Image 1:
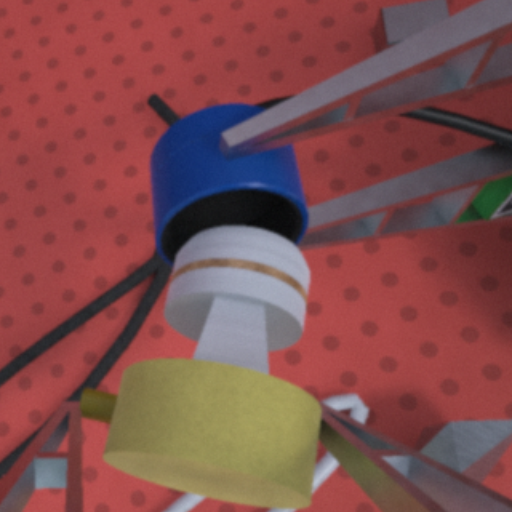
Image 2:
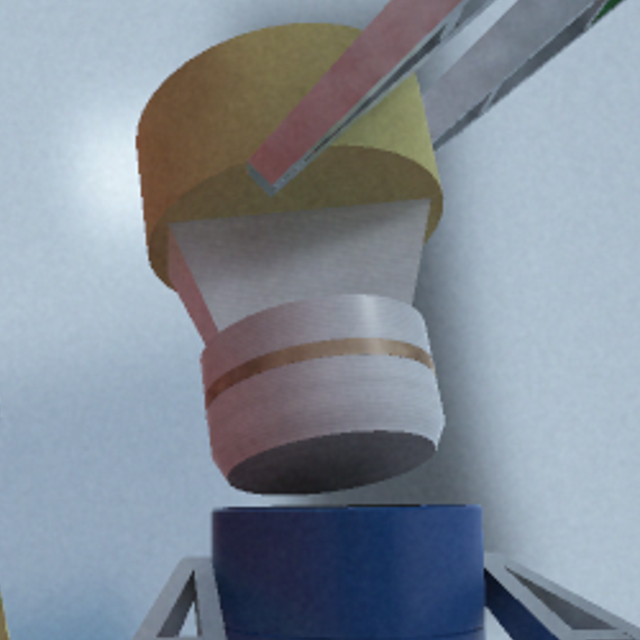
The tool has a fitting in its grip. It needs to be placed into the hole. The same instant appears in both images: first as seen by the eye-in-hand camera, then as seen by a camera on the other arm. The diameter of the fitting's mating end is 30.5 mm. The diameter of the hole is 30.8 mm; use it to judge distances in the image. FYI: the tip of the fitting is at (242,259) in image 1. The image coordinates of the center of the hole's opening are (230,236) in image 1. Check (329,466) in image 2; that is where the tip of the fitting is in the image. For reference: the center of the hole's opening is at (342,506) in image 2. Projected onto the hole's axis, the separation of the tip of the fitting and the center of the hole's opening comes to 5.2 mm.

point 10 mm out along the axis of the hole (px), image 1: (235,272)
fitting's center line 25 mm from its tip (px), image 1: (224,358)
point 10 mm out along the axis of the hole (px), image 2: (340,431)
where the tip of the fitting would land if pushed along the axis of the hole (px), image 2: (330,506)
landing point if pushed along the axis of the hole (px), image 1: (239,241)
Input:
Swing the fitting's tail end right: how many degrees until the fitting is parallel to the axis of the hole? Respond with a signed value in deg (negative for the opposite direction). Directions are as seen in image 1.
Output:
16
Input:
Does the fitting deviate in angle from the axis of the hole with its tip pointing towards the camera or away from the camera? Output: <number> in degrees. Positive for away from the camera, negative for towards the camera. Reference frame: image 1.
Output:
-1
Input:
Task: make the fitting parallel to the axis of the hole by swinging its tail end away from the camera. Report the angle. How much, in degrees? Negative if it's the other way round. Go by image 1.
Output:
-1
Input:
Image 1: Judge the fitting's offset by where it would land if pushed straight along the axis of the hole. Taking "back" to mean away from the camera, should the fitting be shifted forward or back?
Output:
forward
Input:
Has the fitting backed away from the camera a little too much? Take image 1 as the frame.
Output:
Yes
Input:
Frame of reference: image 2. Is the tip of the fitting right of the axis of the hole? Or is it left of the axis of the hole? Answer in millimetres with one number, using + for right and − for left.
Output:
-1.6
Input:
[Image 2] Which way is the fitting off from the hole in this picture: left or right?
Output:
left
